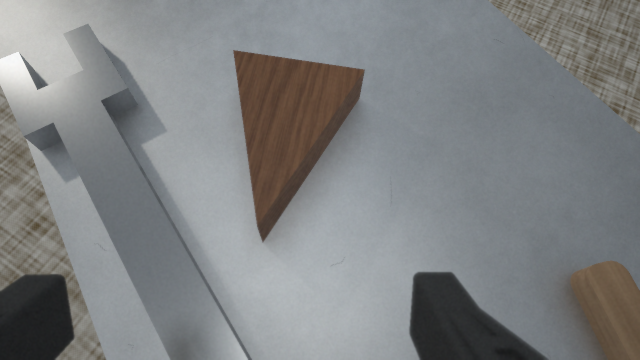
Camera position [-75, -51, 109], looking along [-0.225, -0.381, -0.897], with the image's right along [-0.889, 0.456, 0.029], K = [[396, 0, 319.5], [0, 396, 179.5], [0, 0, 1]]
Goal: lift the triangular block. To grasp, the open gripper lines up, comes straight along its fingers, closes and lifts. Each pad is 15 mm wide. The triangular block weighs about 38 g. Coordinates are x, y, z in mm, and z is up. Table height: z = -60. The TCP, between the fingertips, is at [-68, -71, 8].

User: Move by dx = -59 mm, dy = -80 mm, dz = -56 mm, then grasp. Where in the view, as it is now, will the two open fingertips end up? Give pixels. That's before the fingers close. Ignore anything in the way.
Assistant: [222, 112] and [394, 113]

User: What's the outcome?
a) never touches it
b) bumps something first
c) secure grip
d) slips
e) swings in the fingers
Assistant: c

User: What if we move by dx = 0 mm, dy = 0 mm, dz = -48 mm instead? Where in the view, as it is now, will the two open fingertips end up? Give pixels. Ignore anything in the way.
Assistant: [144, 328] and [379, 325]

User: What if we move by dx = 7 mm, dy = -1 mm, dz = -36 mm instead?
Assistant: [107, 332] and [364, 329]

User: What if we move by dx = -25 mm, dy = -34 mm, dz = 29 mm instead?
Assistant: [85, 93] and [452, 96]
